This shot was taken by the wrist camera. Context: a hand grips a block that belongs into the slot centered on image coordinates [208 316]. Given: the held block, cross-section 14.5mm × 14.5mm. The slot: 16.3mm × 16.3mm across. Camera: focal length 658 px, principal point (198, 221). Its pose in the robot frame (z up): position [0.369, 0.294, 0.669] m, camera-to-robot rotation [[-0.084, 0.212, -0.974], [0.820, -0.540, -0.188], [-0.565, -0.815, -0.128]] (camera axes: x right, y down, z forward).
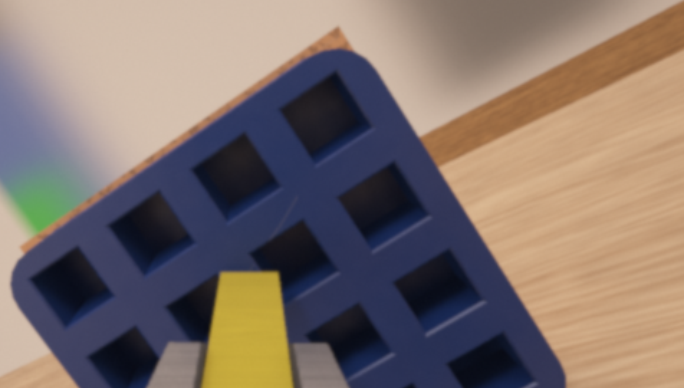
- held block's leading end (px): (249, 298)
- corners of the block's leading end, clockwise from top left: (221, 271), (277, 271), (277, 325), (221, 324)
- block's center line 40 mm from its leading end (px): (248, 363)
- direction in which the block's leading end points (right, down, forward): [0.08, -0.21, 0.97]
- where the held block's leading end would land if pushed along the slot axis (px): (249, 296)
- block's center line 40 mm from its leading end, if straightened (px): (248, 363)
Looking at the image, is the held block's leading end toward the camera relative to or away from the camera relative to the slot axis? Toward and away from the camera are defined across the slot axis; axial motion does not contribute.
toward
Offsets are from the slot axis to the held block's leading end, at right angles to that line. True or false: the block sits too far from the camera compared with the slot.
False
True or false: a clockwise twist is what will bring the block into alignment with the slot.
False
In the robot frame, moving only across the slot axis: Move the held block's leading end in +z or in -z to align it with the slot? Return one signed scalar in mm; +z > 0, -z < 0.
1
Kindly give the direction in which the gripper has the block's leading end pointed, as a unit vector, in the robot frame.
[-1.00, 0.00, 0.00]
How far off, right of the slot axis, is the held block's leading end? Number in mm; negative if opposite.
10
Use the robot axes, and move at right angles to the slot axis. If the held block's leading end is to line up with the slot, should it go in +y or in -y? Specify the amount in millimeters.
-y, 12 mm
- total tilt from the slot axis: 0 deg
